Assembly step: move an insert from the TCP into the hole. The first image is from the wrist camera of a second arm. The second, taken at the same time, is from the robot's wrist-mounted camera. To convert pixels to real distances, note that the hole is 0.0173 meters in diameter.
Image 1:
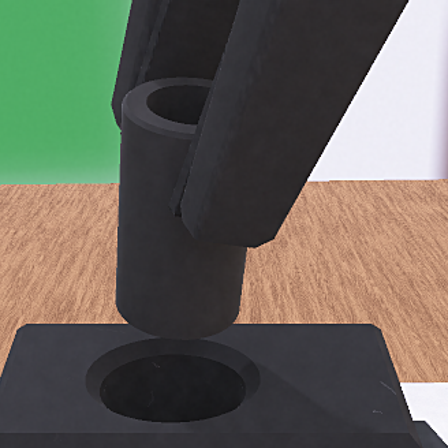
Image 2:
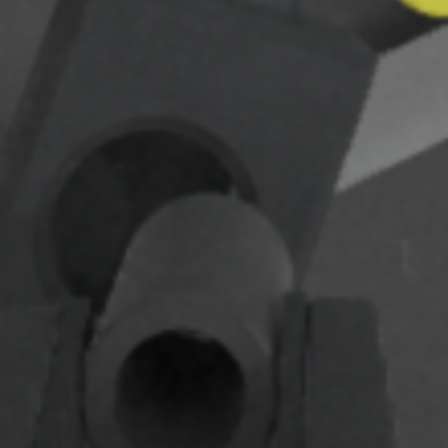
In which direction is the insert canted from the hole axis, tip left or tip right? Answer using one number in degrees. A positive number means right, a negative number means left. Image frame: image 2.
10

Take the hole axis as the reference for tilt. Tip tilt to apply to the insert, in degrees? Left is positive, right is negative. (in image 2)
+10°

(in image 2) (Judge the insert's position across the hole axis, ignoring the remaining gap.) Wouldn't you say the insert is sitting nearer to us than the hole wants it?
No

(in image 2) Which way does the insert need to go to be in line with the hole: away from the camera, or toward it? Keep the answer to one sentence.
It needs to go toward the camera.

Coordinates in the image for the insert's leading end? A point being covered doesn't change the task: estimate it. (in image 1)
(177, 302)

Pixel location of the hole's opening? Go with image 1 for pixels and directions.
(172, 376)

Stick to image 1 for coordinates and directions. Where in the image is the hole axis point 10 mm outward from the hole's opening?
(171, 298)

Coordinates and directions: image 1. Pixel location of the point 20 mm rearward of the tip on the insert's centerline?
(190, 146)

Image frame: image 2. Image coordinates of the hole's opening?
(148, 232)

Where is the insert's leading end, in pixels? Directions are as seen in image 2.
(206, 281)

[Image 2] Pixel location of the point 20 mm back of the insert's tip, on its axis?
(185, 372)

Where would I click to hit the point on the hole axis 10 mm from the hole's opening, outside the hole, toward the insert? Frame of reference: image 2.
(156, 267)

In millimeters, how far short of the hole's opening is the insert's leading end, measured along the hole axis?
7.2 mm

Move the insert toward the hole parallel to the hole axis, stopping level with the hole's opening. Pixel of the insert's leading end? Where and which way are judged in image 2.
(198, 255)

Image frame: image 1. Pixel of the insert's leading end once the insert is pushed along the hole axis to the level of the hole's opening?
(178, 356)
